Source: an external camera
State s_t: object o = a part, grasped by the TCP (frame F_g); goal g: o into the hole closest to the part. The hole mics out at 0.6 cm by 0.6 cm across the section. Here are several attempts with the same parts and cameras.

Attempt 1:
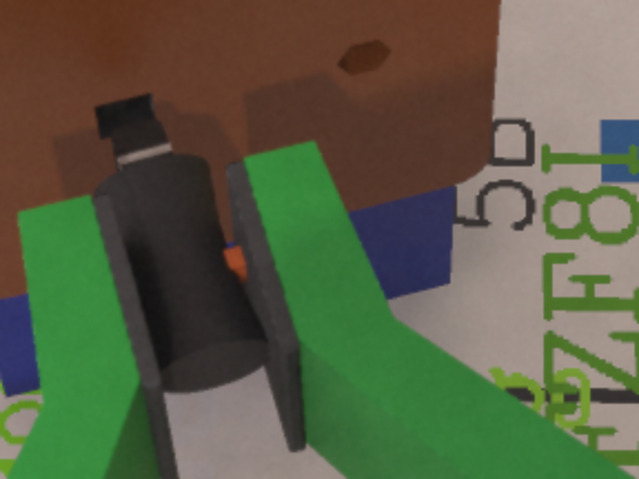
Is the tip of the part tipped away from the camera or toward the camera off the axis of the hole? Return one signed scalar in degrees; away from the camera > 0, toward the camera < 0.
+1

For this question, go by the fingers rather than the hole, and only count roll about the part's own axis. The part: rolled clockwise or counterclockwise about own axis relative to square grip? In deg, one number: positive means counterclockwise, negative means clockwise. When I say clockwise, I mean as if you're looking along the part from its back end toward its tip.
0

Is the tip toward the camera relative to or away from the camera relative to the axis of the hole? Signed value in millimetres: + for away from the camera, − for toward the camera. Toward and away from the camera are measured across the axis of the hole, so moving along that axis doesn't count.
-3

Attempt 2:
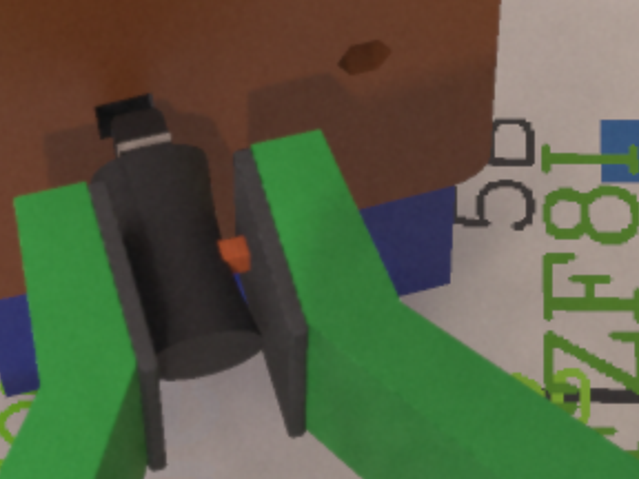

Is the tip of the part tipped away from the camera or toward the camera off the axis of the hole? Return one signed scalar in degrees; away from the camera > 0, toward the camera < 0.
0

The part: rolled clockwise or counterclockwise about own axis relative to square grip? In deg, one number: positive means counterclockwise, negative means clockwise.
0

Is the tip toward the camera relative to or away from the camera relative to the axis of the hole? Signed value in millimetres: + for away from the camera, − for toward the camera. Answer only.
-1

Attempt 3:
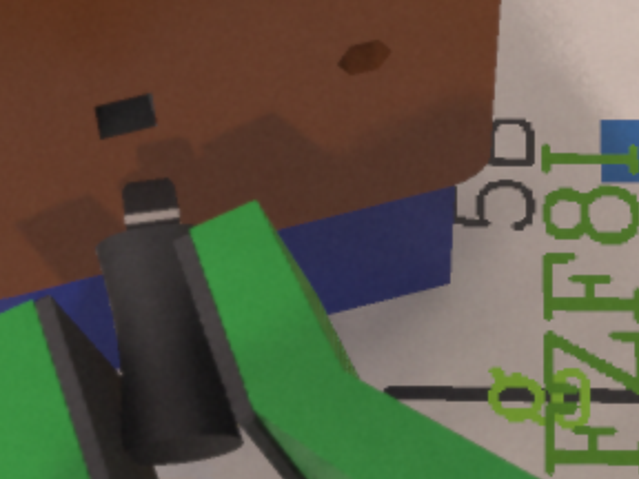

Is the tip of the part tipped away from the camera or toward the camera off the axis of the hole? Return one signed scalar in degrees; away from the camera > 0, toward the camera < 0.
-8

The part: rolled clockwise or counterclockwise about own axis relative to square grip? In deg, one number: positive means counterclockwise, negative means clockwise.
-13

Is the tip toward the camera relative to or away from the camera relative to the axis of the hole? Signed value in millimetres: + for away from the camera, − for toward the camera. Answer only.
0

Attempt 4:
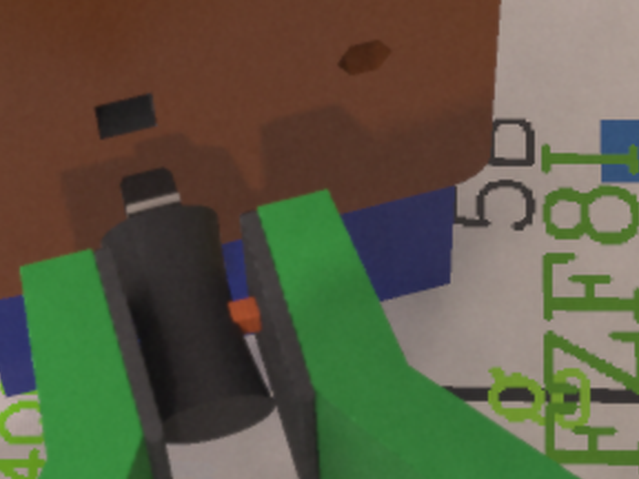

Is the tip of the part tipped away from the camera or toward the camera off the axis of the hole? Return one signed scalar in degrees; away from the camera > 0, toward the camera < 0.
0

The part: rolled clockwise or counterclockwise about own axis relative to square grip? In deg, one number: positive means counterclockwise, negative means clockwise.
0

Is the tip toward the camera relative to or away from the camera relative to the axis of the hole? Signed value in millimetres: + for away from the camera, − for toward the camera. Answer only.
0

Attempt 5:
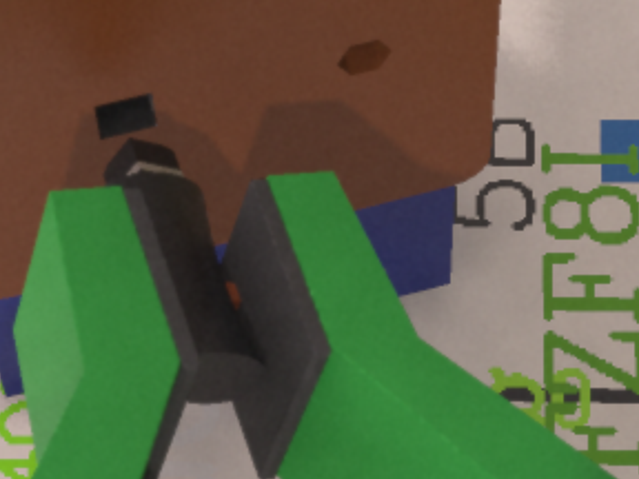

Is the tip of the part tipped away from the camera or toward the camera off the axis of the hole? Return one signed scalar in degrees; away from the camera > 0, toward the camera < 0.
+4

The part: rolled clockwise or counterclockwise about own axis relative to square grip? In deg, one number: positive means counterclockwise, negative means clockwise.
-21

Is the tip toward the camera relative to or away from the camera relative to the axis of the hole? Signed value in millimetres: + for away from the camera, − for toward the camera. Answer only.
-2

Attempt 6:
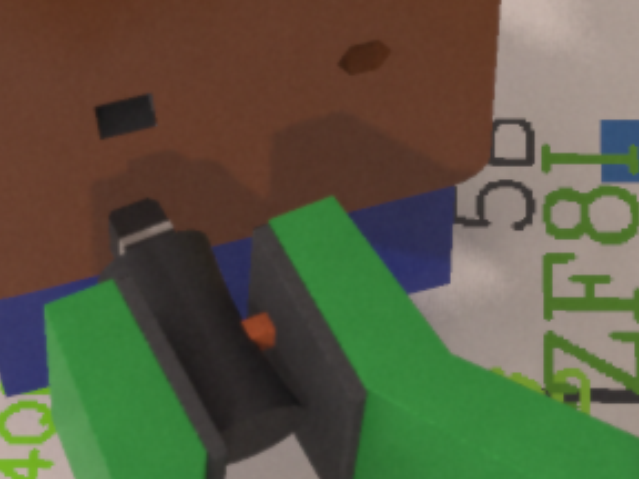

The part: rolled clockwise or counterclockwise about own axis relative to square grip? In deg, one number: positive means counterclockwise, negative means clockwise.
0

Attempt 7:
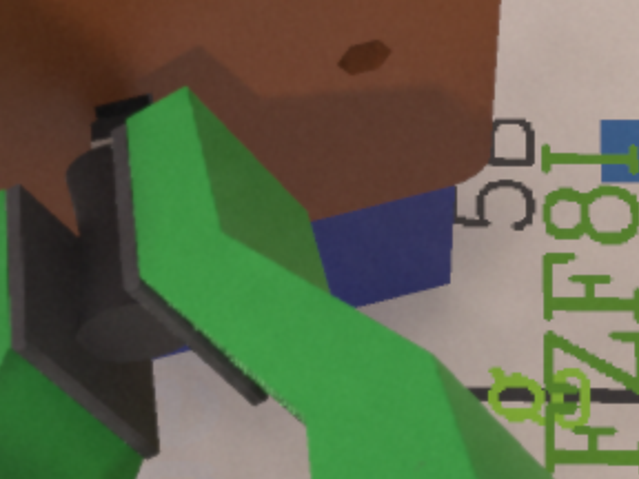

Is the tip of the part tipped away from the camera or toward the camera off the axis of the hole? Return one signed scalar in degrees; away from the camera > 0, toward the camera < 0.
+13

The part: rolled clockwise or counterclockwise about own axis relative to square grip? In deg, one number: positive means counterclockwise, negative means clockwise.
-23

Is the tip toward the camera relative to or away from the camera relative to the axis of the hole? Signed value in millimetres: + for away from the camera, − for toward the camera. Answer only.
+1

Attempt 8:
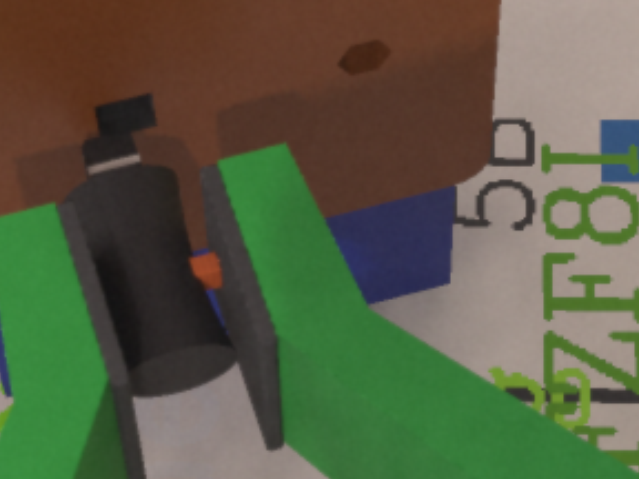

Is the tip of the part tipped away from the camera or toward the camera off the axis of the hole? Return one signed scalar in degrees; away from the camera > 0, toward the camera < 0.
+2

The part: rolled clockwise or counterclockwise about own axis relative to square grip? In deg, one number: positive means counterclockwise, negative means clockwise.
0

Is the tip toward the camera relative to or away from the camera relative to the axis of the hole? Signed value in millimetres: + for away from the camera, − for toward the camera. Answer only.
+2
